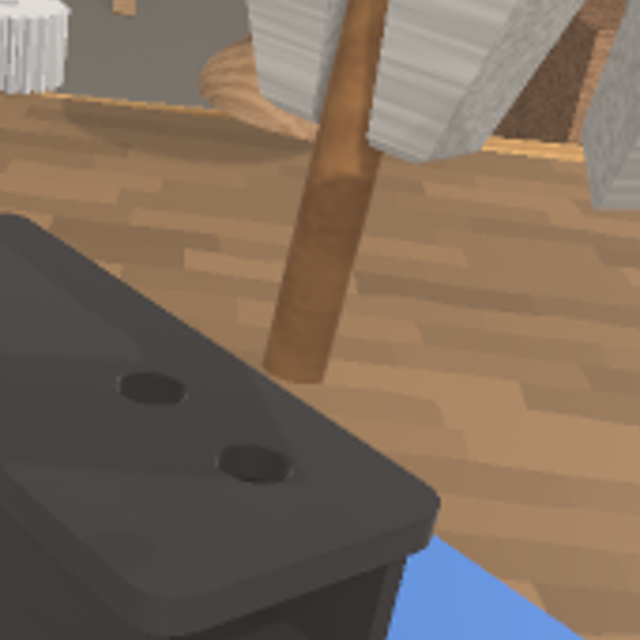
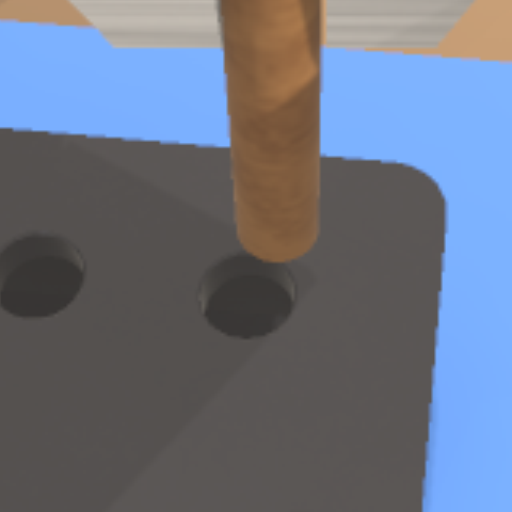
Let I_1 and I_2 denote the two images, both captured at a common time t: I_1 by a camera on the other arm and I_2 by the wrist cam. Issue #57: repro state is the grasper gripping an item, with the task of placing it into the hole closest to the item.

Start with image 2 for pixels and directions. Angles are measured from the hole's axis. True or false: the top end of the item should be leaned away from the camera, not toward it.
False

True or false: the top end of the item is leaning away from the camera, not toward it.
True

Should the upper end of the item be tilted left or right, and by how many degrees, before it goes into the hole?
Left, 1.5 degrees

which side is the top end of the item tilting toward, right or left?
right

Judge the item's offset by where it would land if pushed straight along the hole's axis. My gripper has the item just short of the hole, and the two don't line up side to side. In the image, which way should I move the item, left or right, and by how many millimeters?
Left, 3.0 mm

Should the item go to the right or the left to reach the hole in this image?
The left

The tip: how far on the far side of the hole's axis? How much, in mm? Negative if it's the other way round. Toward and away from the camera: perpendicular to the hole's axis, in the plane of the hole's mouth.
-0.6
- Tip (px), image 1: (293, 369)
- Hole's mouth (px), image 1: (254, 462)
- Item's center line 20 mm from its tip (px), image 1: (341, 178)
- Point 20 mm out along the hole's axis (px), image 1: (285, 289)
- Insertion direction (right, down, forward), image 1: [-0.10, 0.85, 0.52]
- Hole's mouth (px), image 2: (247, 294)
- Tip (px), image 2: (277, 226)
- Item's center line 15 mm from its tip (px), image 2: (274, 113)
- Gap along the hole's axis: 12.6 mm
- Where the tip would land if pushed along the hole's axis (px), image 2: (283, 296)
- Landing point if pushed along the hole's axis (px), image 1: (273, 475)

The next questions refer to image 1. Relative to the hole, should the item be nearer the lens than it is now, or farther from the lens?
Farther

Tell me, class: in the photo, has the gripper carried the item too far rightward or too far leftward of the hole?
It has carried it too far rightward.

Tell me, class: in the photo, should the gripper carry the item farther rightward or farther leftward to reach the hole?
It should carry it farther leftward.
